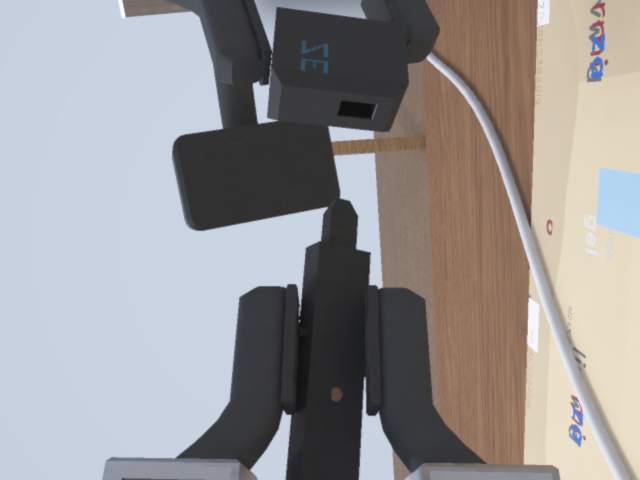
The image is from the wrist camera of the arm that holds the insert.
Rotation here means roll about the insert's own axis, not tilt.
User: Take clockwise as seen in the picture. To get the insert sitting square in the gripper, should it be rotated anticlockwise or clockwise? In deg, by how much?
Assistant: anticlockwise, 29 degrees
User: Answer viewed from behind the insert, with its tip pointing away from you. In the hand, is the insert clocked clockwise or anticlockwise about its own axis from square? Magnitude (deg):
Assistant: clockwise, 29 degrees
